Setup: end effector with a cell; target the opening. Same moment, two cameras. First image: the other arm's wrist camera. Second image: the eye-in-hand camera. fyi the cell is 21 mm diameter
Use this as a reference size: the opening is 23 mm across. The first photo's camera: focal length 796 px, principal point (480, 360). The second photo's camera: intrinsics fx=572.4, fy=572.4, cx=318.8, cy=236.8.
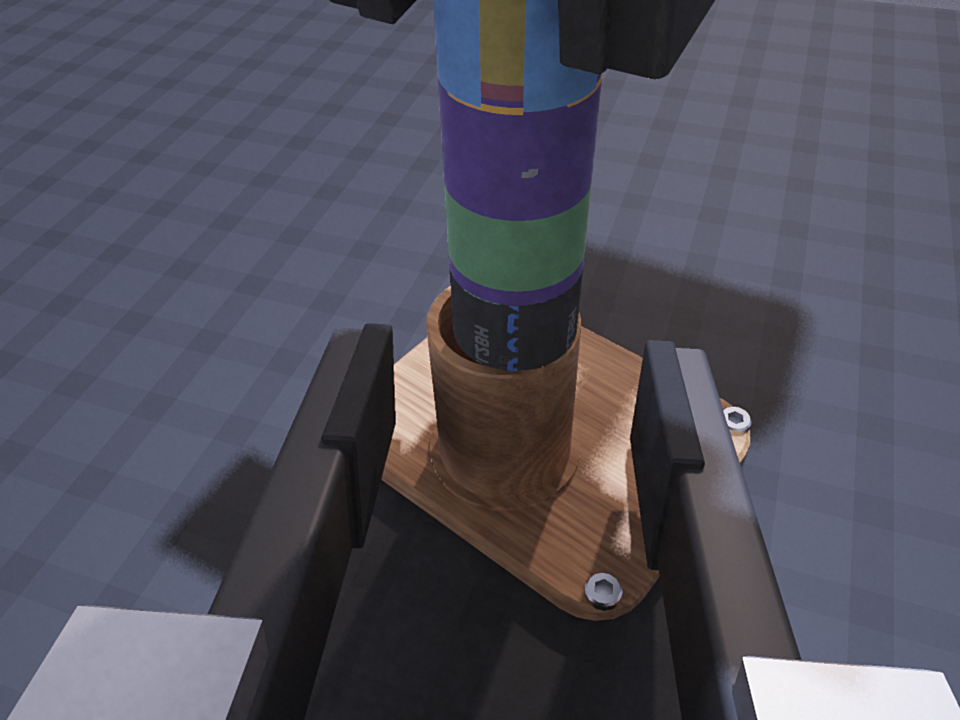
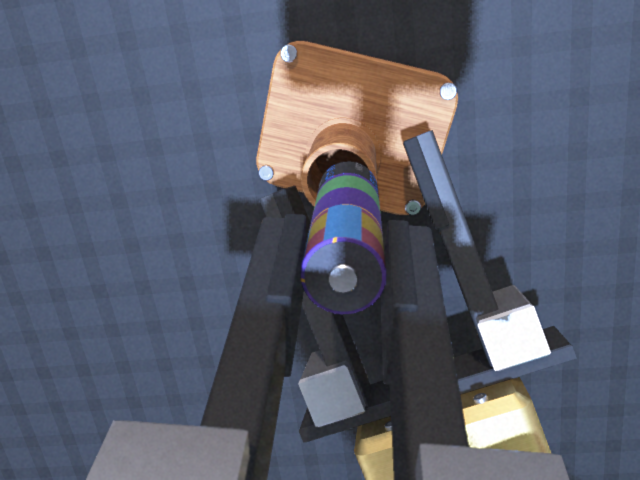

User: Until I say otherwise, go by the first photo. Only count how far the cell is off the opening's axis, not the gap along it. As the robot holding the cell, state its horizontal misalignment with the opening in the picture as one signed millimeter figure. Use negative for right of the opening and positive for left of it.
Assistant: -2.0 mm
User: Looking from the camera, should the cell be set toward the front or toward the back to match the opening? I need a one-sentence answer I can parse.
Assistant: It should be set toward the back.
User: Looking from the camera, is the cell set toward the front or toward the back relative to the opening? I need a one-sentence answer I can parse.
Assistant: It is set toward the front.
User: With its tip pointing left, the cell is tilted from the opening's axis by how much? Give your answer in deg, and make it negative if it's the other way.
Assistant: 1
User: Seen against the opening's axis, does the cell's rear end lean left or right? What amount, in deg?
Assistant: Right, 1 degree
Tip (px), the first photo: (514, 326)
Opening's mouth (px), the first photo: (503, 319)
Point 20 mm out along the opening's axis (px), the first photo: (502, 227)
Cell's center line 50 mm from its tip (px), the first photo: (520, 38)
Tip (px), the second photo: (348, 190)
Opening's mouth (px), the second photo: (338, 180)
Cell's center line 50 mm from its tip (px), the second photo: (345, 245)
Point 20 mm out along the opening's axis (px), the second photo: (335, 198)
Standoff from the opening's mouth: 2.1 mm
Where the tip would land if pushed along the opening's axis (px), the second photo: (348, 188)
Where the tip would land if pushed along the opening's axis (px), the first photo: (514, 335)
